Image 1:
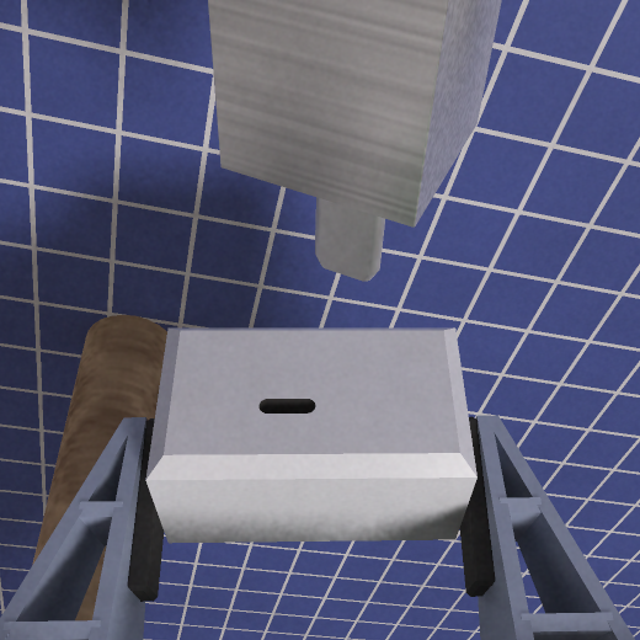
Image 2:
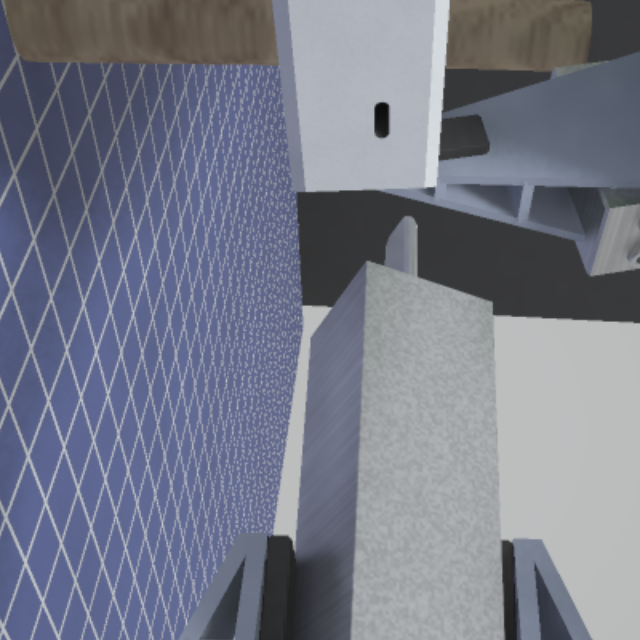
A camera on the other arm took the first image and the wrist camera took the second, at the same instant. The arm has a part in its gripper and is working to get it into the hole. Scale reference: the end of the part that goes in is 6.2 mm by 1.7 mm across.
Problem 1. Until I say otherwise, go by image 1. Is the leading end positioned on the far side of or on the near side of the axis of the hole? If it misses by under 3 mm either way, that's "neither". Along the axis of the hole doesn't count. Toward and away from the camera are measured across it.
neither

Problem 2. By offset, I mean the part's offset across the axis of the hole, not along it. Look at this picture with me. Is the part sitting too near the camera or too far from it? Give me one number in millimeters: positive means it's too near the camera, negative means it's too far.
+0.9 mm

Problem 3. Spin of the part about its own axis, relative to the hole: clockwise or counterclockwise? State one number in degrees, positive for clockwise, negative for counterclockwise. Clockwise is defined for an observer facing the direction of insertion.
25

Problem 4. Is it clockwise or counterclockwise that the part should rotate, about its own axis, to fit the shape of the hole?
counterclockwise

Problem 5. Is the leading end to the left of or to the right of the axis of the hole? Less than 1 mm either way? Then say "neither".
right

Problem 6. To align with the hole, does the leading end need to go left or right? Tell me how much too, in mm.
6.0 mm left

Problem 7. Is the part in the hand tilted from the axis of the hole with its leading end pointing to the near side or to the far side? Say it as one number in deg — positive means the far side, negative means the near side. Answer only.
-5

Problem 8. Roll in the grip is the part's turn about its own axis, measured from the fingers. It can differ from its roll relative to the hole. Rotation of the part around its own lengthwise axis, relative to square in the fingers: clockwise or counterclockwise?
clockwise

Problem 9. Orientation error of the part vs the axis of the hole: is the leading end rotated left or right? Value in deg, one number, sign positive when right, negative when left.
-1

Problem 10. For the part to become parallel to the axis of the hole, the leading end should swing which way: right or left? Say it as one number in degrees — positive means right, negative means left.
1
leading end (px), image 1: (346, 270)
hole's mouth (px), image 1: (287, 406)
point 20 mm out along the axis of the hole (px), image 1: (281, 291)
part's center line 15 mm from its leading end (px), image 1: (356, 124)
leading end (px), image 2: (401, 229)
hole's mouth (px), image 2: (382, 120)
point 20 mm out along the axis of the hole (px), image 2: (391, 236)
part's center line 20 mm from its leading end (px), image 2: (398, 370)
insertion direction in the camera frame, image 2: [-0.07, -0.88, 0.48]
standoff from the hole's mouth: 23.9 mm
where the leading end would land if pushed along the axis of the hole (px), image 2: (388, 85)
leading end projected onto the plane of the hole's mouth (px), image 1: (339, 412)

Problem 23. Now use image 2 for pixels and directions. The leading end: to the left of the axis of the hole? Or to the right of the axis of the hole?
right

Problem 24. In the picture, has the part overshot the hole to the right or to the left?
It has overshot to the right.
